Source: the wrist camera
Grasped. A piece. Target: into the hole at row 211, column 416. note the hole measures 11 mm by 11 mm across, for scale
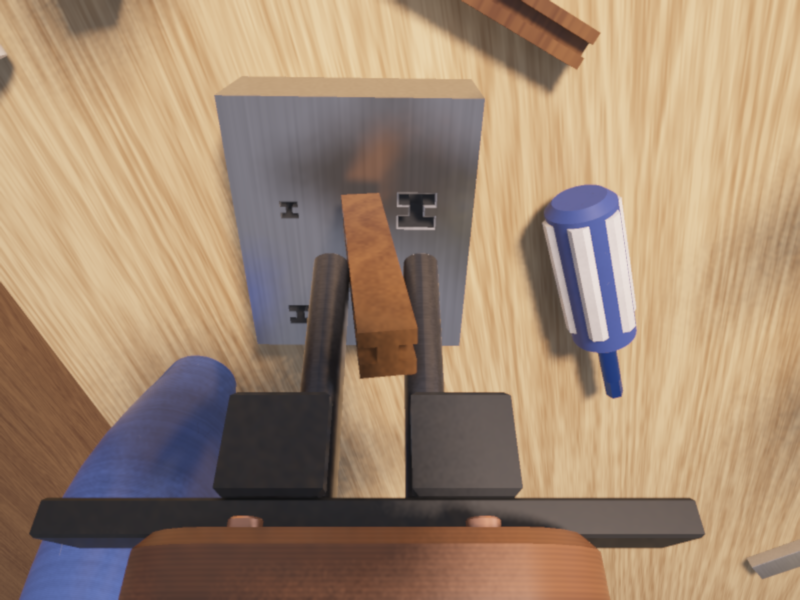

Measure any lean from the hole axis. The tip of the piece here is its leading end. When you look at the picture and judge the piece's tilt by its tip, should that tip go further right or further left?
The tip should go further right.

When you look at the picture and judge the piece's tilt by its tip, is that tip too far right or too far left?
The tip is too far left.

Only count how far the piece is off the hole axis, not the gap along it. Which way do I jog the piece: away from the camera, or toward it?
away

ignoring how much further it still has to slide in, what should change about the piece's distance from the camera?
make it farther

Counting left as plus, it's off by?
16 mm

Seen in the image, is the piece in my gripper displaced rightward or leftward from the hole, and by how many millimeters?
Leftward, 16 mm

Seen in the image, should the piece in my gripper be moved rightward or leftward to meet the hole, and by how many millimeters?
Rightward, 16 mm
